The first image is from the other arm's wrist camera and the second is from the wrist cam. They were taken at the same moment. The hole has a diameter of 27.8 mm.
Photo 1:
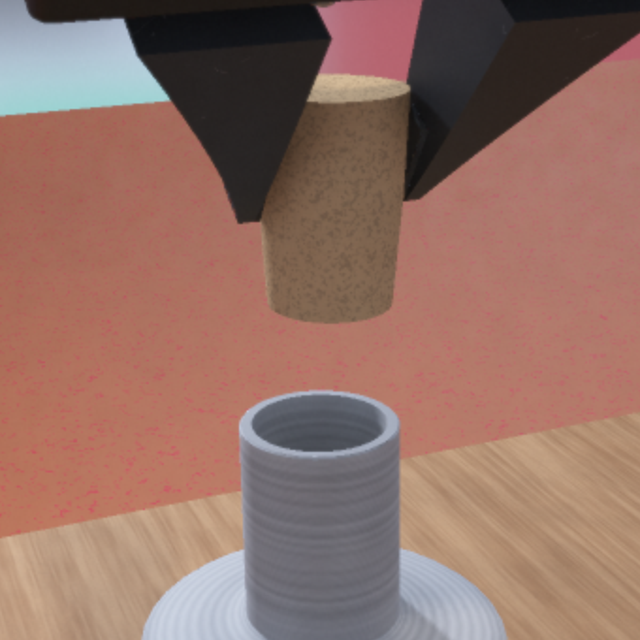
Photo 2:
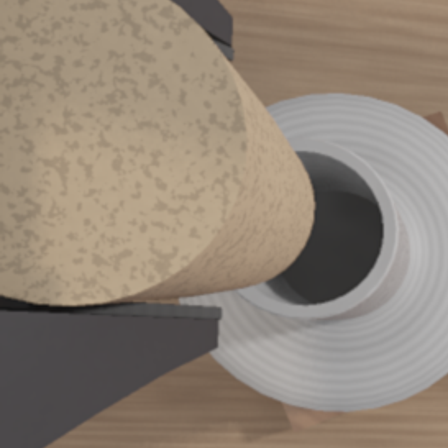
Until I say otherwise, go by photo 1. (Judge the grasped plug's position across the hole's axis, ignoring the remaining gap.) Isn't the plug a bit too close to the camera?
Yes
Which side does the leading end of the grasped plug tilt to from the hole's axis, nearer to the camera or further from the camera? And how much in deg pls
1° further
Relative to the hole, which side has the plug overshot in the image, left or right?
Right
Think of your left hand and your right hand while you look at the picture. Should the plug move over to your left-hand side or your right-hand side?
It should move over to the left-hand side.
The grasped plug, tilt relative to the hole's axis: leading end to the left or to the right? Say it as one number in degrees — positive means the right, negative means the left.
-1
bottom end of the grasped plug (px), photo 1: (329, 301)
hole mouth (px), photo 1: (319, 421)
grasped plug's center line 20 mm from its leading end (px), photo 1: (330, 201)
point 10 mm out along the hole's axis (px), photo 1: (318, 376)
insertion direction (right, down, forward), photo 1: [0.03, 0.96, 0.28]
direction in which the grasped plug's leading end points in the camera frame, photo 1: [0.01, 0.96, 0.29]
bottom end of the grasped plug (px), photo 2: (224, 204)
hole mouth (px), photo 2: (304, 228)
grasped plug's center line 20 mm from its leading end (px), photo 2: (167, 179)
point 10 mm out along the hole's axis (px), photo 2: (292, 221)
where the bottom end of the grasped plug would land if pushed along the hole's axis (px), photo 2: (271, 228)
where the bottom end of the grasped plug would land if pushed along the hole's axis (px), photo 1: (331, 432)
